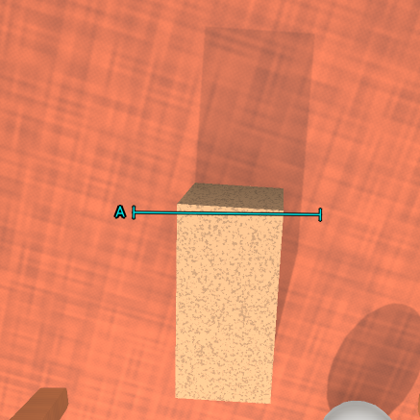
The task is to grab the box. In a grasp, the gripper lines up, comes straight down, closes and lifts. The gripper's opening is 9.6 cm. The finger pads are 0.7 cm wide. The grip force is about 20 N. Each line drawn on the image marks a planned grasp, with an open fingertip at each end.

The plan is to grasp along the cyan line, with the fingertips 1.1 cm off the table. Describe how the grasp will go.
It's held firmly, and lifts cleanly.
